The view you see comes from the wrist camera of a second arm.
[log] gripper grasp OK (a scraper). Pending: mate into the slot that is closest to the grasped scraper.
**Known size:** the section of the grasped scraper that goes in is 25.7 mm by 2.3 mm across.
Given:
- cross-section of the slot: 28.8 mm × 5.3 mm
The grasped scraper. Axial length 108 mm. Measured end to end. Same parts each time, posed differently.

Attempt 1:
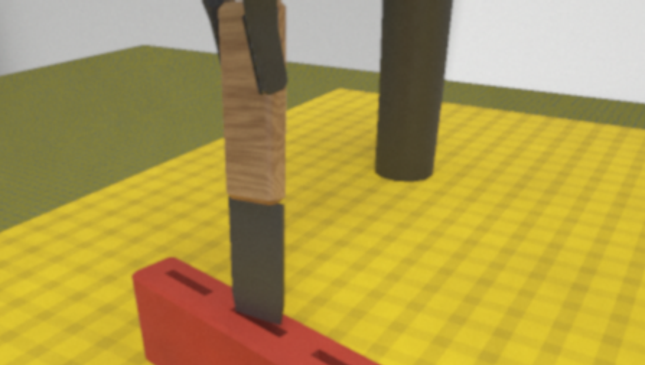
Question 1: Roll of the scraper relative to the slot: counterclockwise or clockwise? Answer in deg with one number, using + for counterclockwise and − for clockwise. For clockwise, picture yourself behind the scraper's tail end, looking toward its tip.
+5

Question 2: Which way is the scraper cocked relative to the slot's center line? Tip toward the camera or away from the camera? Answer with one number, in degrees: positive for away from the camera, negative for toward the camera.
-10

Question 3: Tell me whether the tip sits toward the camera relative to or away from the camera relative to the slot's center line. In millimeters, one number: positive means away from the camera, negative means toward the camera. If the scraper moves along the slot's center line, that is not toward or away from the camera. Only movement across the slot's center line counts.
0
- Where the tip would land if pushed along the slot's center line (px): (257, 320)

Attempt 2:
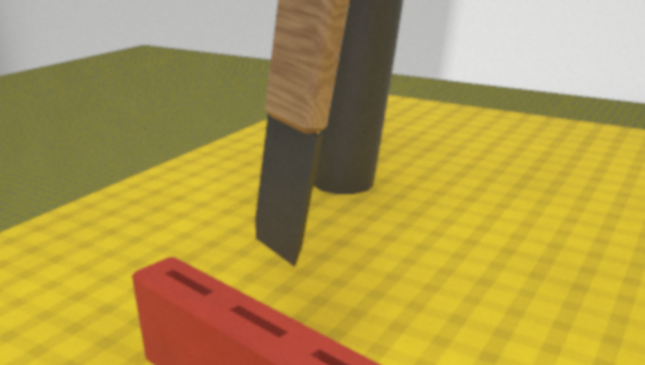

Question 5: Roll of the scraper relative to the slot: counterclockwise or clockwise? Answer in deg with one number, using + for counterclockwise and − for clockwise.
-9

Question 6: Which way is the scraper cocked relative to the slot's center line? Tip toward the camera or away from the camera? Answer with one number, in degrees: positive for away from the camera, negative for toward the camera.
0

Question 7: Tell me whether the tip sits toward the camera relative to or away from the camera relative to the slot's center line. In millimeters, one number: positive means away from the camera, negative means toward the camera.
0
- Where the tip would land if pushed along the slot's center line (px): (274, 320)

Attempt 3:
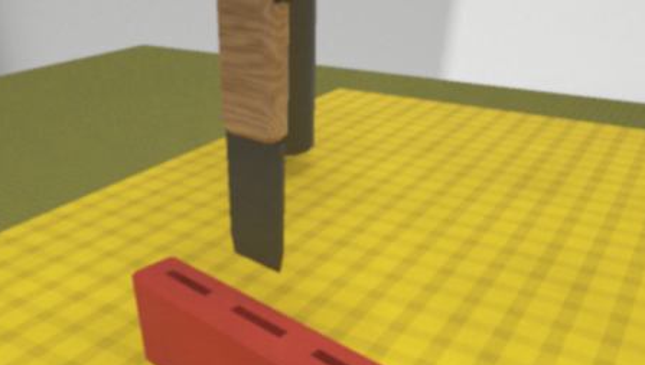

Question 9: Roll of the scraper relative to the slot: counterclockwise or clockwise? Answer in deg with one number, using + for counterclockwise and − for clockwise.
0

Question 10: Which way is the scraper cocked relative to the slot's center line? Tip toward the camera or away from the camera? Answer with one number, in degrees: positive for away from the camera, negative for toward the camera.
0

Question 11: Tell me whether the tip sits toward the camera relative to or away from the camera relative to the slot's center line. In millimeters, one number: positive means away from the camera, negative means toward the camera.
0
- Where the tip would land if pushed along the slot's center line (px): (258, 320)

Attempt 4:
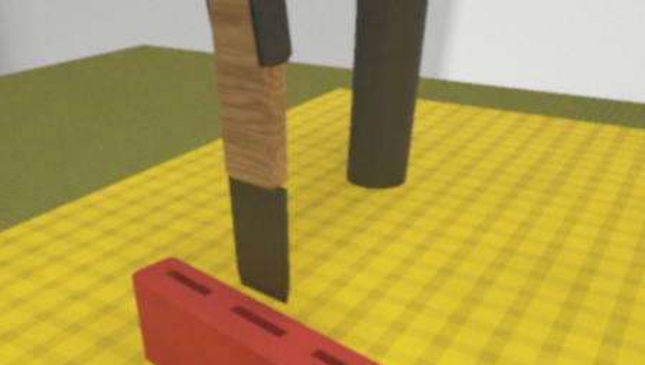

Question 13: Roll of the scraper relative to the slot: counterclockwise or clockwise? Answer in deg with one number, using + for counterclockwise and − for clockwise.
+3

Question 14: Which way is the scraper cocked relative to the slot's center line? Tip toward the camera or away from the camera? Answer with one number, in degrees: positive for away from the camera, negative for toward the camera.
+2

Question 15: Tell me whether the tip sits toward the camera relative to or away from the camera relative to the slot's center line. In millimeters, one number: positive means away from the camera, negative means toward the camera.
+3
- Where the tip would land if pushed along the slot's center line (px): (264, 316)

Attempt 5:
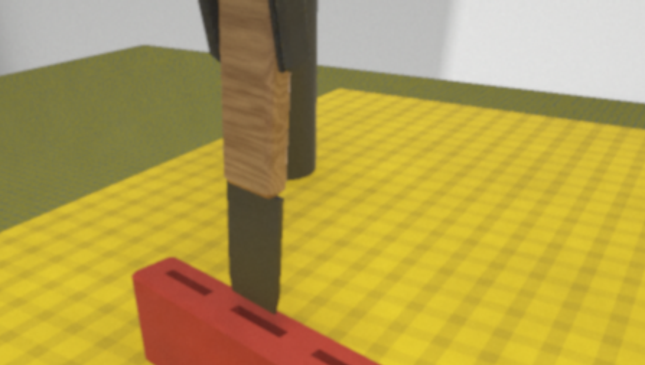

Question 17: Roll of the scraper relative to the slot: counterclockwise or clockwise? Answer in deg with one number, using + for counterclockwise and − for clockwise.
0

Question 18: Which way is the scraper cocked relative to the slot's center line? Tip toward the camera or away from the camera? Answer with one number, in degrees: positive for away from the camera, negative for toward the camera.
+2

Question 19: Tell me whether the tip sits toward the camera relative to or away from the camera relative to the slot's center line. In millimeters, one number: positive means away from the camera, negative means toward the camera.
-2
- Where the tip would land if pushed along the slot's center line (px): (254, 323)
